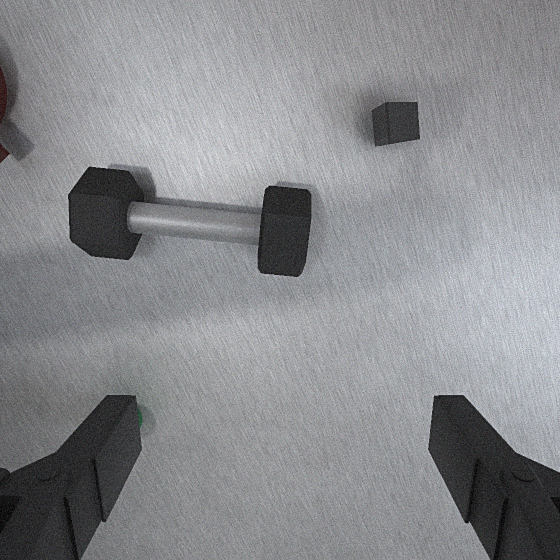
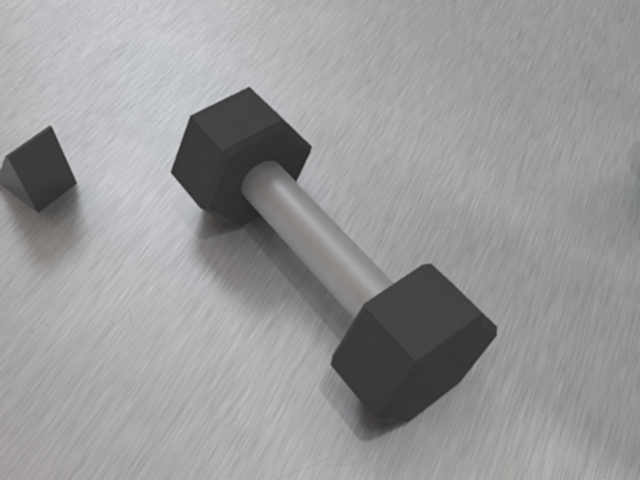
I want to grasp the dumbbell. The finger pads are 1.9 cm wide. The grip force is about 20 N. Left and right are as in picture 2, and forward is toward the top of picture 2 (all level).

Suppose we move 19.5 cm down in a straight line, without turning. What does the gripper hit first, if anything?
Nothing
